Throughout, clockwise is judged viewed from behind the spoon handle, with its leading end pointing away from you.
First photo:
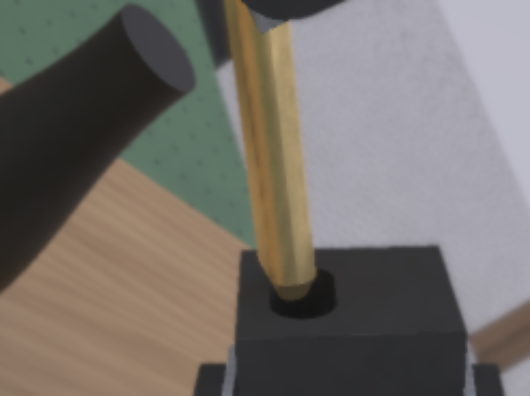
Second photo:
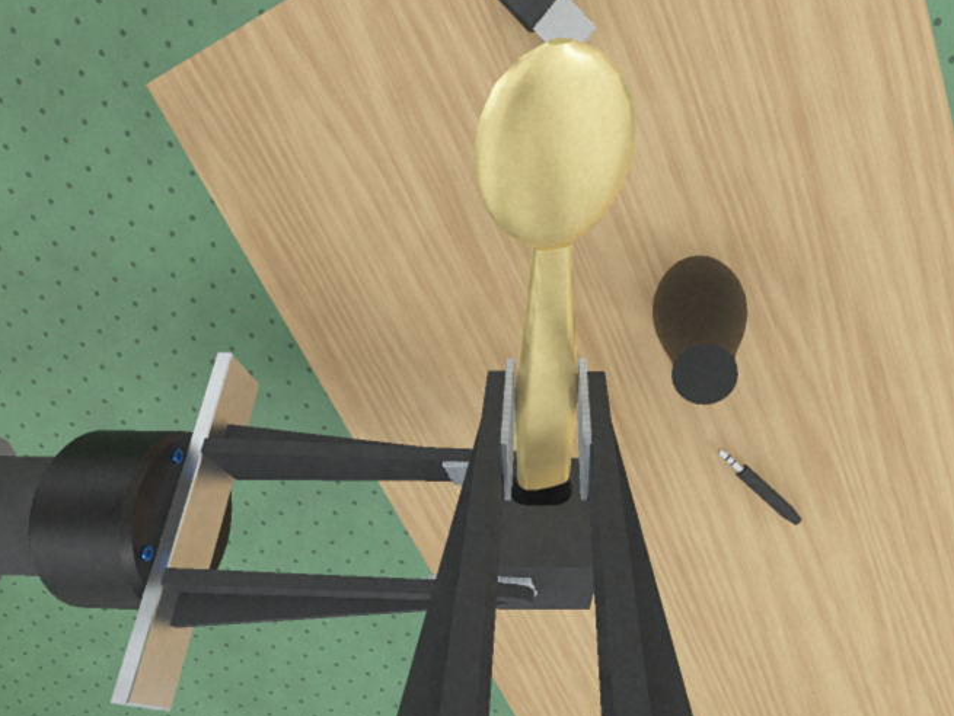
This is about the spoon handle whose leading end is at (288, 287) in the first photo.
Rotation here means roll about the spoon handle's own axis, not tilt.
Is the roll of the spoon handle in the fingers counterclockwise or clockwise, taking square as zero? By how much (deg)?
13 degrees counterclockwise

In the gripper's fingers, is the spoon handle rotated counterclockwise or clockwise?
Counterclockwise

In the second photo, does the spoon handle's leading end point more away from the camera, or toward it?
Away
